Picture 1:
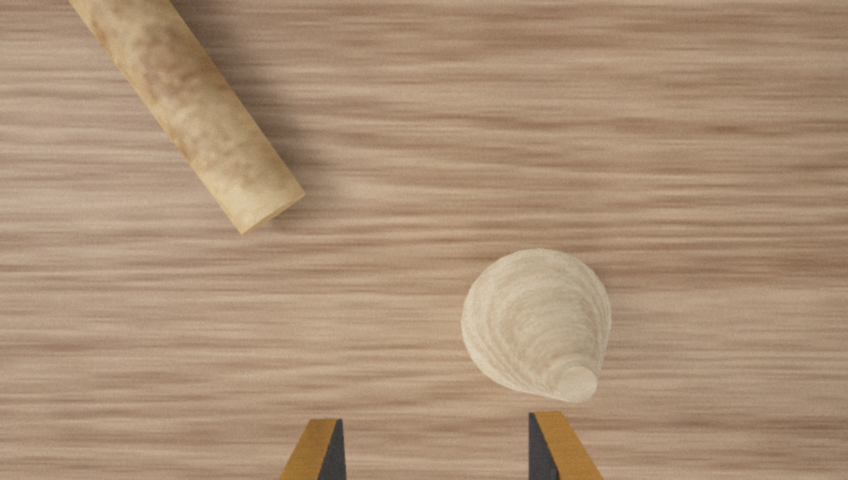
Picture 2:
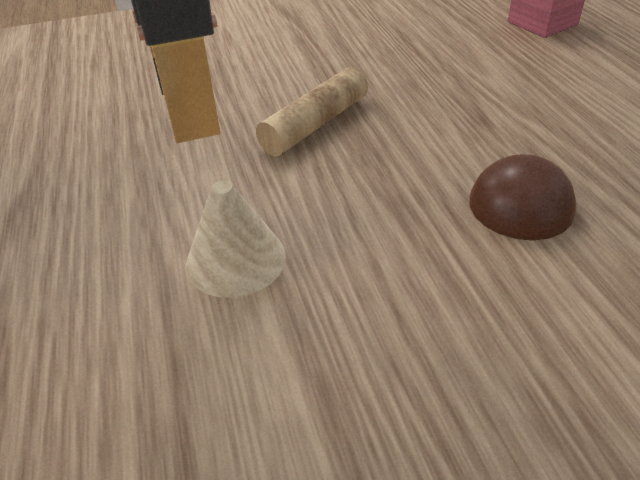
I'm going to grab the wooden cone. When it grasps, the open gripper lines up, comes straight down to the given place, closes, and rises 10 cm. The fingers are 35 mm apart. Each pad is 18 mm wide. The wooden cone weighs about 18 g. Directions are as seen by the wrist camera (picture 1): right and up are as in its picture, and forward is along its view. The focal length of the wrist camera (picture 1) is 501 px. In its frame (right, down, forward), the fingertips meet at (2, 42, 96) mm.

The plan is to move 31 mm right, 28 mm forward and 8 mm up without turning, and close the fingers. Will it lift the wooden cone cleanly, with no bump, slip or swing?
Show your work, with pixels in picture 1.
Open fingertips: (486, 378) and (627, 373)
Their height above the table: 33 mm
Way in: clear.
The fingers overlap it by 10 mm from their tips.
Width at the pads: 17 mm
Once gripped, the pads press on it about 25° from head-on.
Weight: about 18 g
Center of mass: (546, 337), 1 mm horizontally from the middle of where it's gripped
The pads can hold that.
Answer: Yes

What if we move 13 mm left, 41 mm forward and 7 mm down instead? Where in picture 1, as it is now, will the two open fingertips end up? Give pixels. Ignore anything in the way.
(322, 422) and (450, 418)

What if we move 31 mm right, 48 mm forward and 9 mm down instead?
(480, 420) and (602, 416)

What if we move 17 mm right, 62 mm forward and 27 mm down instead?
(429, 461) and (540, 457)

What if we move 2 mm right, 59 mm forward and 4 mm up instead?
(382, 365) and (495, 361)

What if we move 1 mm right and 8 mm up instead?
(350, 419) and (533, 413)

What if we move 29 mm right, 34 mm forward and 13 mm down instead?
(478, 453) and (613, 448)
